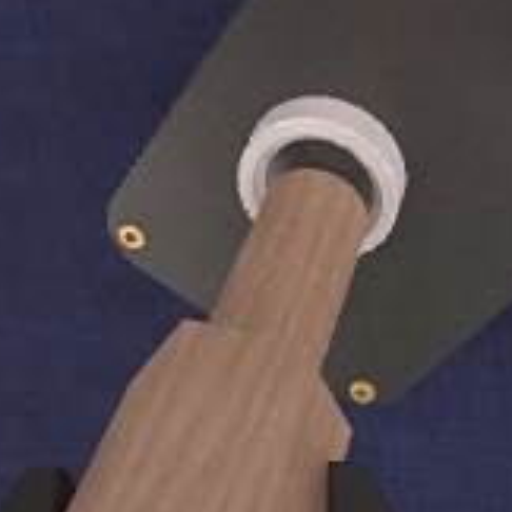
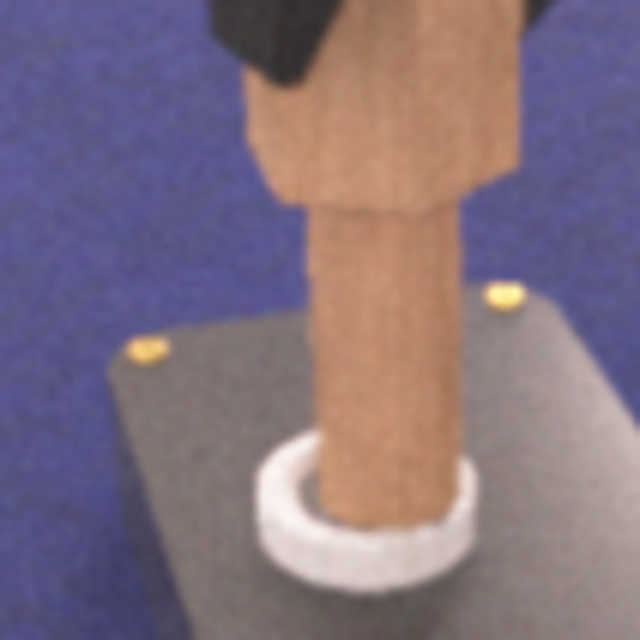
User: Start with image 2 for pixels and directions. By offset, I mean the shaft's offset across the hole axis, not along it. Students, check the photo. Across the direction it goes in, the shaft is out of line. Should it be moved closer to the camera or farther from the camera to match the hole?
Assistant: Farther
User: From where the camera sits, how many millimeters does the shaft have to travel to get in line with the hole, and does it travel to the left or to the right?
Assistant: 2.4 mm, to the left
